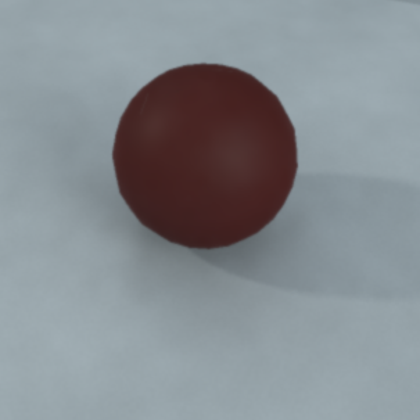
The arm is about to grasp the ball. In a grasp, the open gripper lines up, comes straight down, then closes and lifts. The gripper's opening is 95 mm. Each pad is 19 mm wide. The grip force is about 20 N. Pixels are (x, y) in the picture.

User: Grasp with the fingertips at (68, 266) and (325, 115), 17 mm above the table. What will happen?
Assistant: It's held firmly, and lifts cleanly.
